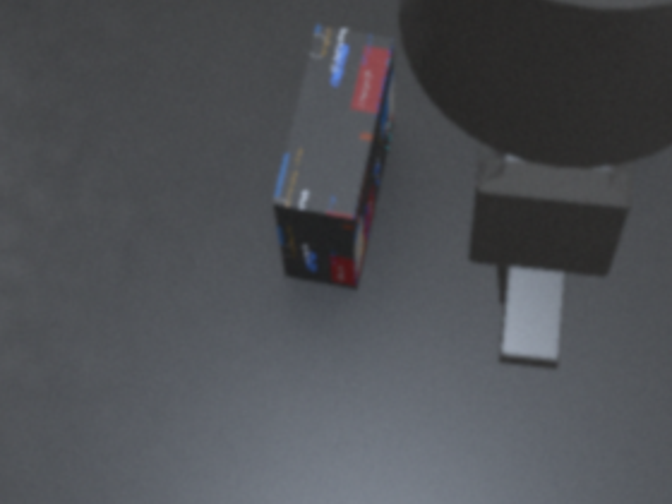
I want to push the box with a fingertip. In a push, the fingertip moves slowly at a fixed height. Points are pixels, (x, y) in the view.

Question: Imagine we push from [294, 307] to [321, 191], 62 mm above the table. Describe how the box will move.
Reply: It slides along with almost no turn.
